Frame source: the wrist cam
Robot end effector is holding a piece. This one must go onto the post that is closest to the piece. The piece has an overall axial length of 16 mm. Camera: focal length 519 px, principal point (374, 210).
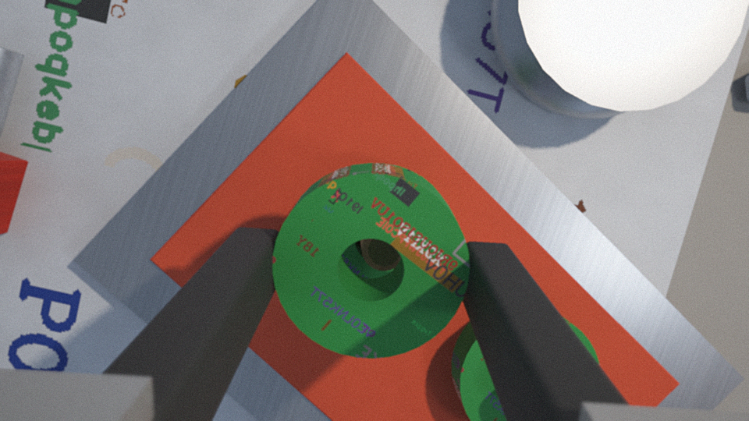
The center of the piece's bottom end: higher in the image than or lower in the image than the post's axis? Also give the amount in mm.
1.0 mm higher
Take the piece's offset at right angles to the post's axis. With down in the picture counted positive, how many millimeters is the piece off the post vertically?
-1.0 mm
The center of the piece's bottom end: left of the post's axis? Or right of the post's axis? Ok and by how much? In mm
4.0 mm left
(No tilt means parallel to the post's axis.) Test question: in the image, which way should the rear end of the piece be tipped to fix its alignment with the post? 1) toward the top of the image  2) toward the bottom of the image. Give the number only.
1
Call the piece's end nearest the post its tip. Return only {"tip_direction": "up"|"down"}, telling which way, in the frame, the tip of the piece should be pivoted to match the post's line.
{"tip_direction": "down"}
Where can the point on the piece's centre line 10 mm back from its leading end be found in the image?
(371, 262)
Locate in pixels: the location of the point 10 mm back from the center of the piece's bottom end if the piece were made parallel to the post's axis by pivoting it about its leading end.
(373, 256)
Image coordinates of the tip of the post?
(384, 250)
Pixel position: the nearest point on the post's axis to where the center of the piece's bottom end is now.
(385, 253)
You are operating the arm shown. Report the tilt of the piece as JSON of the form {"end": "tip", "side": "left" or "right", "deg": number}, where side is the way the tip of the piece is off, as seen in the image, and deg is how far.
{"end": "tip", "side": "right", "deg": 3}
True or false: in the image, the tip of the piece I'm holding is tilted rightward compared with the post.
True
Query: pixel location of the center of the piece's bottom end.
(371, 250)
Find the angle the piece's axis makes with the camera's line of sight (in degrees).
19
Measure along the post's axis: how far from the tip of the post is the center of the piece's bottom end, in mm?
Unclear from nearly end-on: roughly 0 to 14 mm. A side view would settle it.
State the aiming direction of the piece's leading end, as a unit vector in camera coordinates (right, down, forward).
[0.01, -0.25, 0.97]
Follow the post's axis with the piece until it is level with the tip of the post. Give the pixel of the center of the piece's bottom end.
(370, 247)
